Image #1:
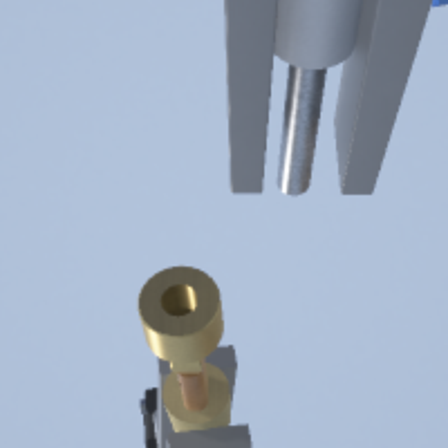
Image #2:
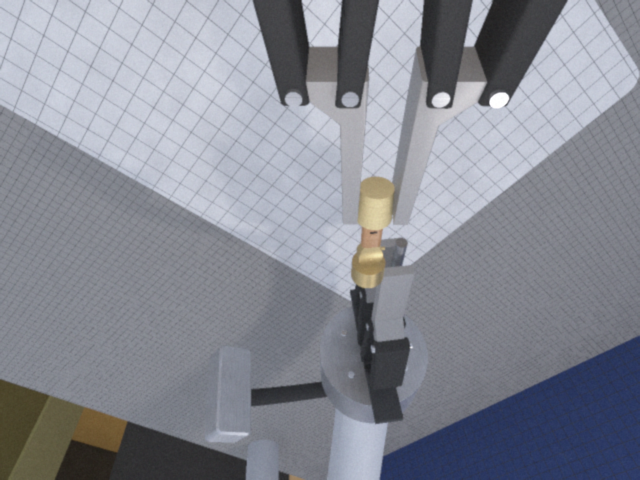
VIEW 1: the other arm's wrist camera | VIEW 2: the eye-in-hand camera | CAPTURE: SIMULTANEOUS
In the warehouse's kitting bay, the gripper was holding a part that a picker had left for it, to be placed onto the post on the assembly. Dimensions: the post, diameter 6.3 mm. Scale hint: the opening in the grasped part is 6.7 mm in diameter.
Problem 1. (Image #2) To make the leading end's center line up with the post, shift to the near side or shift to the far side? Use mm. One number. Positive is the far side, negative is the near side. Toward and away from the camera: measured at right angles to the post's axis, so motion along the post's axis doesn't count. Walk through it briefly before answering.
Image #2: leading end at (367, 275), post at (401, 242)
Image #1: leading end at (178, 300), post at (293, 182)
Let g be the gap along the axis, d the offset away from image #2's camera, and s the offset to the right in image #2
s ≈ -13.7 mm
In image #2 it looks -18.5 mm out along the axis: 0.63 g + 0.78 d + 0.04 s = -18.5
In image #1 it looks 23.5 mm out along the axis: 0.63 g - 0.38 d - 0.68 s = 23.5
Solving: g = 5.8 mm, d = -27.7 mm
Answer: 27.7
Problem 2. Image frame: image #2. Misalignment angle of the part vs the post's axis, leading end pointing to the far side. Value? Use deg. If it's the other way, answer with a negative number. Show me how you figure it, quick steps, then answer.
If it were straight, the part would be seen about 33° from end-on
It's seen about 38° from end-on
Its rear end leans 38 - 33 = 5° to the far side, so its leading end points to the near side
Answer: -5
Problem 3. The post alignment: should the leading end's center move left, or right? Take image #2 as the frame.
right
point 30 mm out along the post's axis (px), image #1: (282, 269)
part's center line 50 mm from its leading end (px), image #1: (200, 414)
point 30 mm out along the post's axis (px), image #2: (410, 202)
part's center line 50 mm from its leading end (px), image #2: (376, 195)
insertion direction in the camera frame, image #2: [0.02, 0.62, 0.79]
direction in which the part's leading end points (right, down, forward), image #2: [0.02, 0.67, 0.74]
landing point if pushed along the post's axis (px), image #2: (366, 282)
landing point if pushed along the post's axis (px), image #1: (178, 282)
